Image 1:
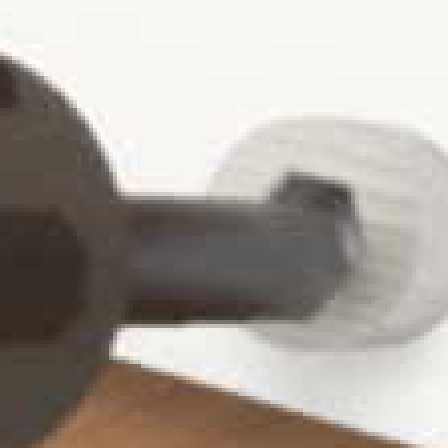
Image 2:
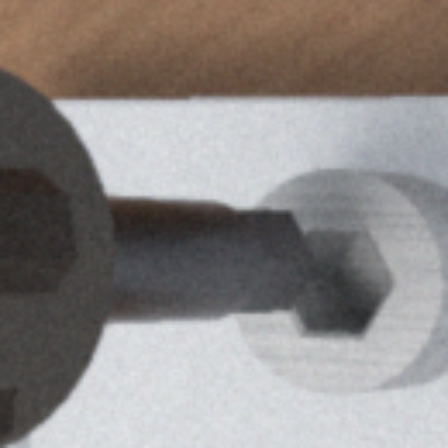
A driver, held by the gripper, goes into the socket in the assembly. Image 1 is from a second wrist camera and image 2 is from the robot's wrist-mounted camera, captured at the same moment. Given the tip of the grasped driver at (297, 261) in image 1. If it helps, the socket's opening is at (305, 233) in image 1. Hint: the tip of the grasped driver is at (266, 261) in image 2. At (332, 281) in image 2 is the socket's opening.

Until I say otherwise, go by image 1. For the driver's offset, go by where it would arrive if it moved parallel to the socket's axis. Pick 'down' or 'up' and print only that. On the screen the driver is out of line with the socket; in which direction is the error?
down
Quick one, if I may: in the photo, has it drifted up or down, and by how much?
Down, 2.0 mm
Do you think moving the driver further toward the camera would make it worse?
Yes
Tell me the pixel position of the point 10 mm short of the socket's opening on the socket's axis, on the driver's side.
(241, 231)
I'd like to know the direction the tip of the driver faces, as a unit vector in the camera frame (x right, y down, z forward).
[0.61, 0.02, 0.79]
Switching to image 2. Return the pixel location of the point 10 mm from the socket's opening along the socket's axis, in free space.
(275, 281)
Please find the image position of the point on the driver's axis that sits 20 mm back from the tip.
(140, 260)
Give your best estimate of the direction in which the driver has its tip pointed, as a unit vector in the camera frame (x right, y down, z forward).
[0.61, 0.02, 0.79]
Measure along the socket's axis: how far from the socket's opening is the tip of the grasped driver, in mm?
6.0 mm
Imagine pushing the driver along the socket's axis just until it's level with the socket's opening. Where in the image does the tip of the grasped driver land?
(300, 261)
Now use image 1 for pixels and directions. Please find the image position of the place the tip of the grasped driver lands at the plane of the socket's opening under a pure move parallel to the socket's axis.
(334, 261)
